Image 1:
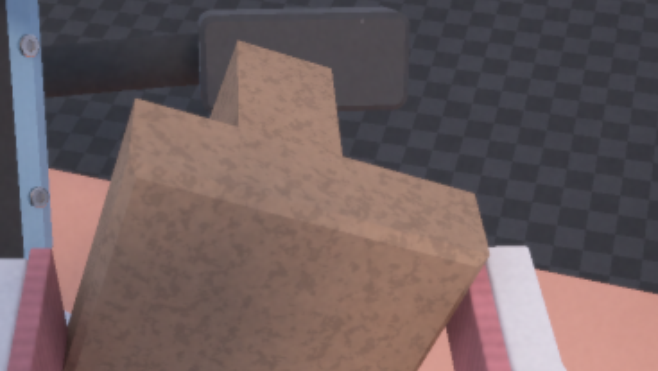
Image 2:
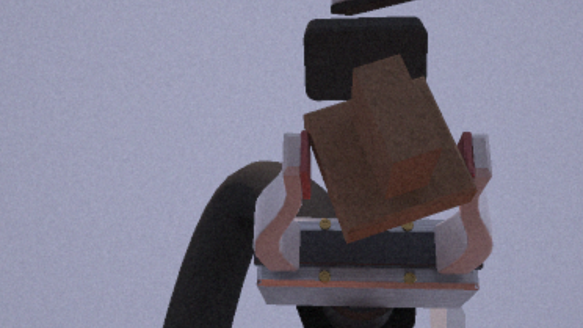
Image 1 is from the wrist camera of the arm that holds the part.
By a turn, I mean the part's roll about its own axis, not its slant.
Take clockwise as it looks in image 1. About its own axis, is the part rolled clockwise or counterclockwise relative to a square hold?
Clockwise
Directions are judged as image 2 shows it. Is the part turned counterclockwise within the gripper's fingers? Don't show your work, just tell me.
Yes
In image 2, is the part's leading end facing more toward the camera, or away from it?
Toward
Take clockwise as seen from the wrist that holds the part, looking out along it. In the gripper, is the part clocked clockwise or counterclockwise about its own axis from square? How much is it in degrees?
20° clockwise
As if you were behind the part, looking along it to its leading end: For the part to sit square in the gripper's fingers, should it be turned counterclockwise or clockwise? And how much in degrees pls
20° counterclockwise
